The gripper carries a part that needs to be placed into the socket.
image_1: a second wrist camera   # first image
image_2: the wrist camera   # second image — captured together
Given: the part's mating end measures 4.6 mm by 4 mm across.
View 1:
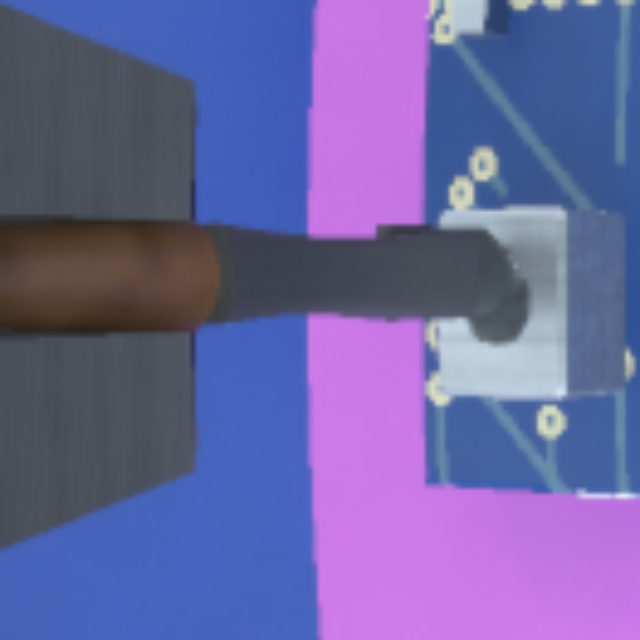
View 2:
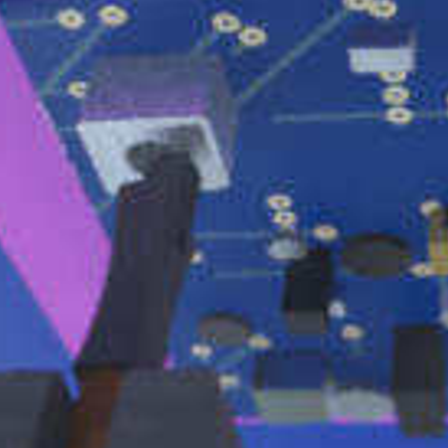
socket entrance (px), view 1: (496, 303)
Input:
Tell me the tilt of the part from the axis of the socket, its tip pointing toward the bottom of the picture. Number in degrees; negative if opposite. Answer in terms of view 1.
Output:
-0.3
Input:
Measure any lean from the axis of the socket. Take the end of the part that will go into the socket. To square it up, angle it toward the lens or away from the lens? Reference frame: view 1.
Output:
Away from the lens
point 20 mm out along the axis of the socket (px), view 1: (256, 305)
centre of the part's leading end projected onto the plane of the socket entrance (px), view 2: (172, 161)
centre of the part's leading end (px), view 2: (171, 165)
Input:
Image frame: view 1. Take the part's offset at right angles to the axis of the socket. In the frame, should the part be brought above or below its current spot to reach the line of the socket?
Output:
Below
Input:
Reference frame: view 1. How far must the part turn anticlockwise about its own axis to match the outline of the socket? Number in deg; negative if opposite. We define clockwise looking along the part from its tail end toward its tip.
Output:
-2.2
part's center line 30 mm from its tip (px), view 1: (45, 276)
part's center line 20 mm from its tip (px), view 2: (122, 373)
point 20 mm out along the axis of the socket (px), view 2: (115, 389)
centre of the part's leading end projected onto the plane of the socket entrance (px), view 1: (500, 276)
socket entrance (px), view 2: (153, 160)
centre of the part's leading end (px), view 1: (497, 276)
